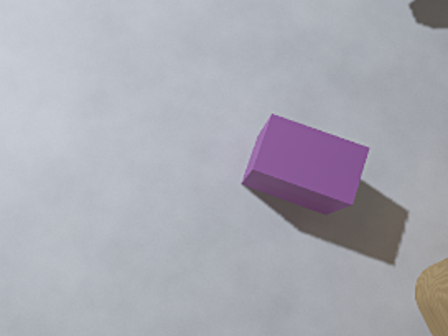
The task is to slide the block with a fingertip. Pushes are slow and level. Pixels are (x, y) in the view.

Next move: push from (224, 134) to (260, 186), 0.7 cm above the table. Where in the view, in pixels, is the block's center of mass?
(300, 167)

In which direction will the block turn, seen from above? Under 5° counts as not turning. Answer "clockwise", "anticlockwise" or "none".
anticlockwise
